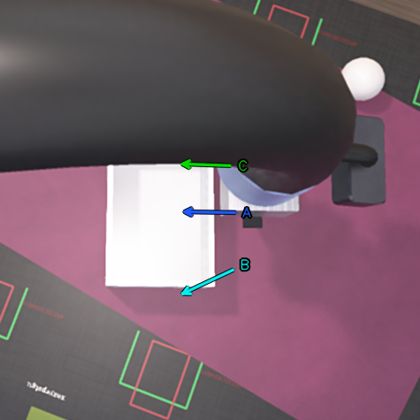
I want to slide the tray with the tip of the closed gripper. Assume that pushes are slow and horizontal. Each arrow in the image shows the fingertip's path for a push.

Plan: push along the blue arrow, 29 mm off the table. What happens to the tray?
It slides along with almost no turn.

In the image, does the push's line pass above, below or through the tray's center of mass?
Through it

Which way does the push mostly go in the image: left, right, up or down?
left
